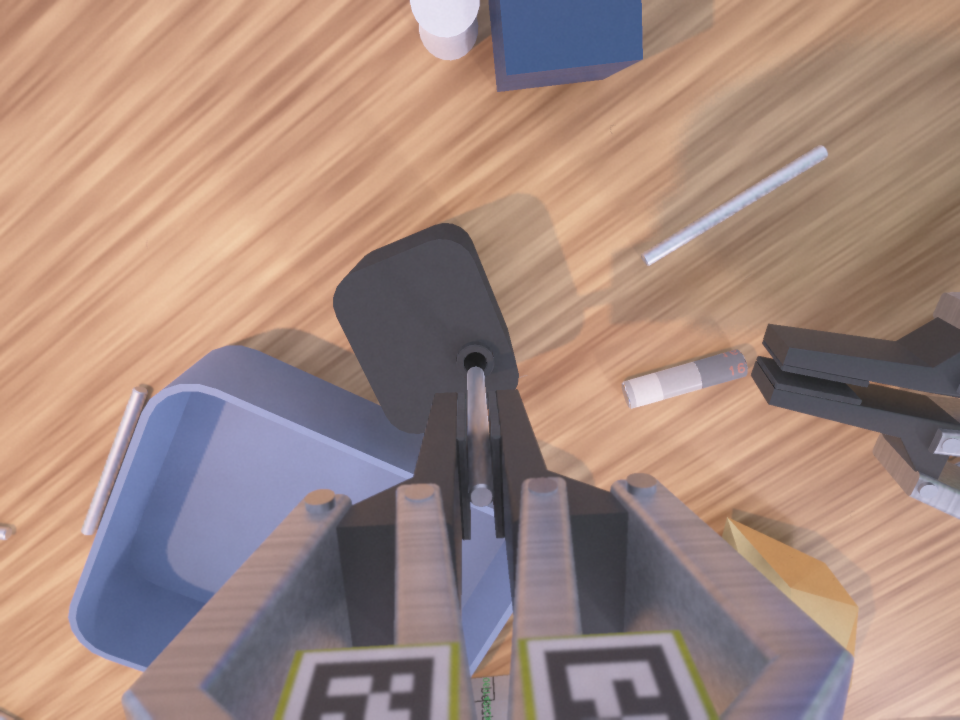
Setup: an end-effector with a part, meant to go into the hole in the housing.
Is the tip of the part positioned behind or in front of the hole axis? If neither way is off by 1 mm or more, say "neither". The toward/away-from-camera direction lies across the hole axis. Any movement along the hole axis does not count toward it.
Behind

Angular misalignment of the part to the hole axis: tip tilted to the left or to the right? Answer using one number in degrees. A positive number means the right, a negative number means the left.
0.1
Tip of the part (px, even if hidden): (475, 374)
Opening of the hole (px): (475, 363)
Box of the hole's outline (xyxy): [463, 352, 486, 374]
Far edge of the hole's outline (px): (475, 374)
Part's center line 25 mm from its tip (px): (477, 407)
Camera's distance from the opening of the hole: 18.1 cm
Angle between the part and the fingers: 0.0°

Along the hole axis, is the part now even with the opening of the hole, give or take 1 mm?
Yes
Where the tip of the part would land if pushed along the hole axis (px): (475, 374)
